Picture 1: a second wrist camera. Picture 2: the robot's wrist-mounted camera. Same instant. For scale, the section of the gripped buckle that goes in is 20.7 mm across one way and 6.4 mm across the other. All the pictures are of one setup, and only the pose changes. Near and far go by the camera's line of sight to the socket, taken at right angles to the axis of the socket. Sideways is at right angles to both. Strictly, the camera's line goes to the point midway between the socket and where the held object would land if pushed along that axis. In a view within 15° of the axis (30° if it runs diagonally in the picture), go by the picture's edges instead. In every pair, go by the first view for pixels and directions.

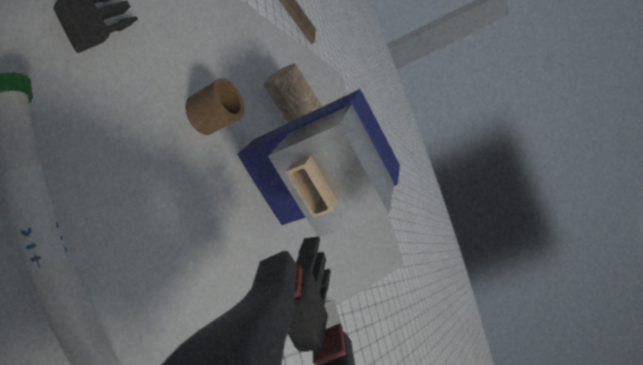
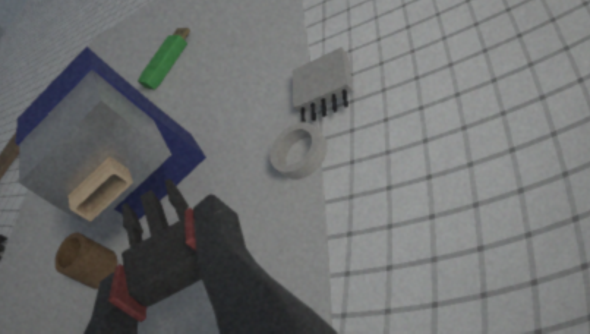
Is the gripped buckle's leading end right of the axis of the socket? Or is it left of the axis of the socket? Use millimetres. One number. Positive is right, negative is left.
14.4
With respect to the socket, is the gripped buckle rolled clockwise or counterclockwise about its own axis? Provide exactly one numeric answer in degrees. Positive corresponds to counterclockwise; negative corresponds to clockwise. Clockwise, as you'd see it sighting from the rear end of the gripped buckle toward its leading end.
-14.4
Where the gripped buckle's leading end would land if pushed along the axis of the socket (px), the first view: (329, 226)

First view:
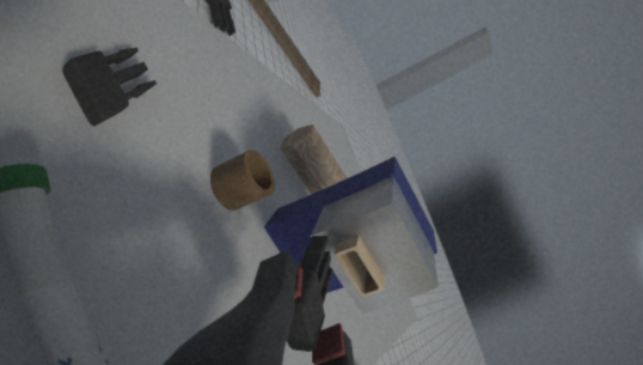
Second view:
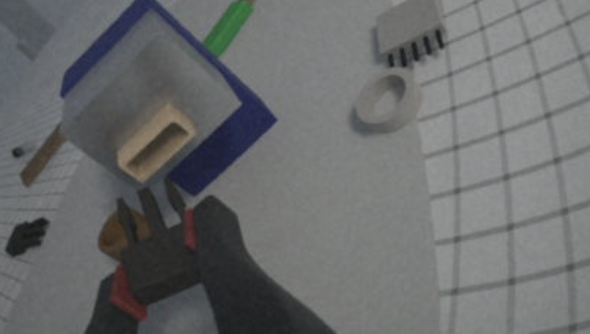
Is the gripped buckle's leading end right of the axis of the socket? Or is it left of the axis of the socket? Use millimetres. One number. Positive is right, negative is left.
-15.9
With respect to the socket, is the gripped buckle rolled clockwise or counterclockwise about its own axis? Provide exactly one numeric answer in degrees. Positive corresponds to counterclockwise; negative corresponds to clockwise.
-23.7
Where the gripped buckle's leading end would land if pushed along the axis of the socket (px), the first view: (323, 253)

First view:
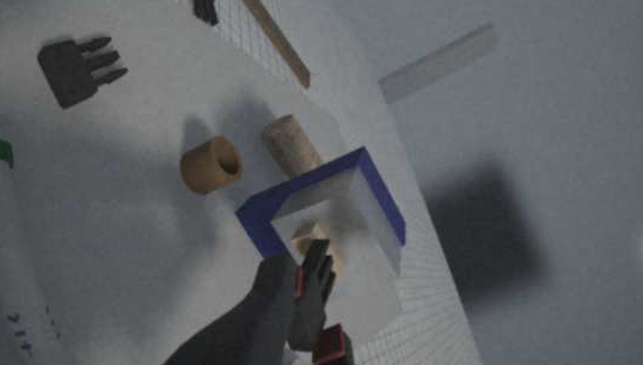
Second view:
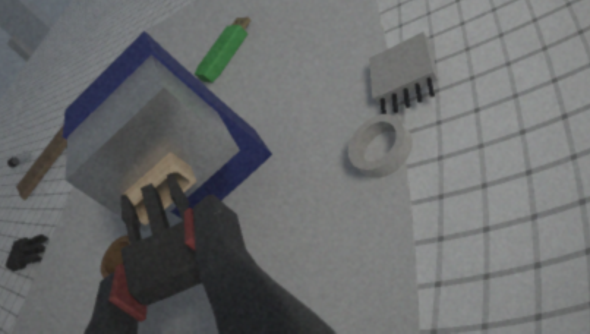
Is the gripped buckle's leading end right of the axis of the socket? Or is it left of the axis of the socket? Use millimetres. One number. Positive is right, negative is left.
3.2
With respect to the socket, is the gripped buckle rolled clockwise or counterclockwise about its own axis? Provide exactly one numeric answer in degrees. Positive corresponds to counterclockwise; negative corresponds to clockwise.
-20.4
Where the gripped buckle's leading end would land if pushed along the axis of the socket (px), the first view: (325, 257)

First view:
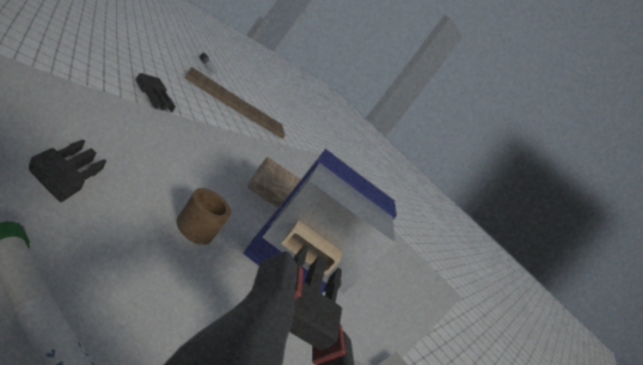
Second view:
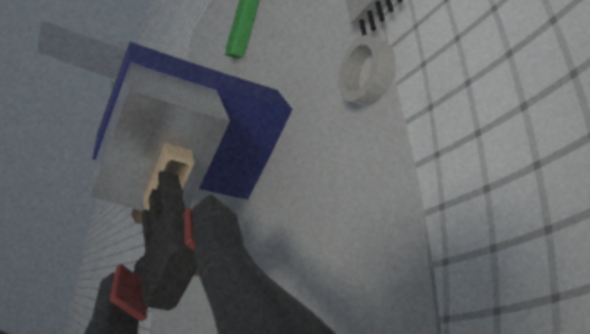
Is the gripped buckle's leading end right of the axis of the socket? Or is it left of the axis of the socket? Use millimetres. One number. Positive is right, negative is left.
4.5
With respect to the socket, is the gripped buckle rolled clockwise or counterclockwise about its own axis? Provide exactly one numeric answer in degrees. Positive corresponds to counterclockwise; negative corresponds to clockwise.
0.1
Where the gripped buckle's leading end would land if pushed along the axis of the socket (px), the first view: (322, 249)

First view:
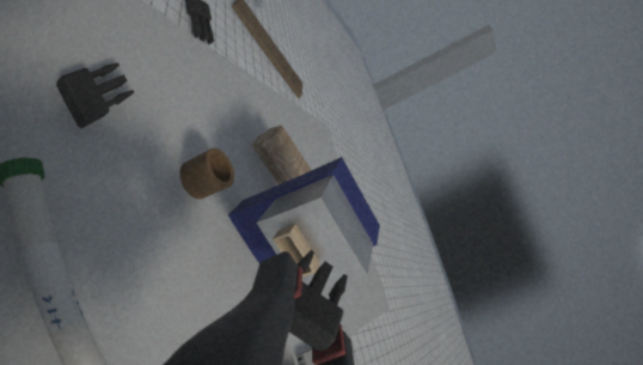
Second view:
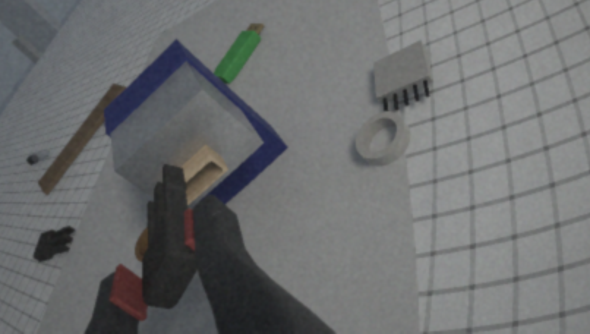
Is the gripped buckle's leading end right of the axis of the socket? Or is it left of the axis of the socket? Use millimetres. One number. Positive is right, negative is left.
14.3
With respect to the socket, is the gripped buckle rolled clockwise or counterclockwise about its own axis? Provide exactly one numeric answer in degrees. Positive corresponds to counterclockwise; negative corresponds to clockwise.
27.0
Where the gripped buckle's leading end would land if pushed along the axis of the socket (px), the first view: (334, 242)

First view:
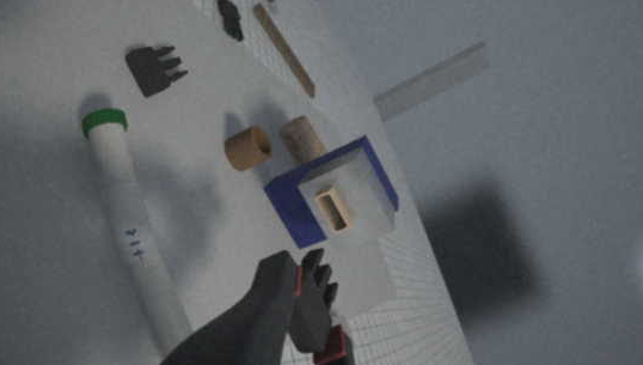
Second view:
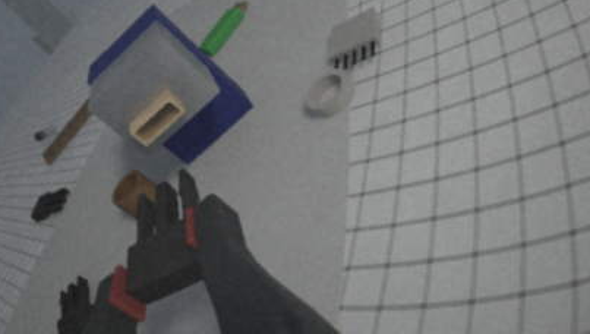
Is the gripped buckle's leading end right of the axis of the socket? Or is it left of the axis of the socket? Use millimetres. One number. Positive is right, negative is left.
5.8
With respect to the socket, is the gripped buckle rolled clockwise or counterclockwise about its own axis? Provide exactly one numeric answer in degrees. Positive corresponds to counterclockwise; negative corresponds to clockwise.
-7.3
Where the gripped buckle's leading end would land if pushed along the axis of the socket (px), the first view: (343, 213)
